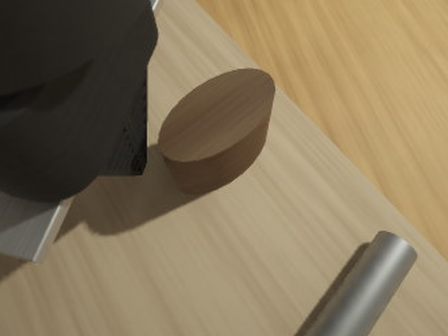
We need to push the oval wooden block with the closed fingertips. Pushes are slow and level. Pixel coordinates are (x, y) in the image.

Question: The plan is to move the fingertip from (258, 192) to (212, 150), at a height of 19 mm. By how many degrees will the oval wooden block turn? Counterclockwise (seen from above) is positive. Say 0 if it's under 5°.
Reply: -19
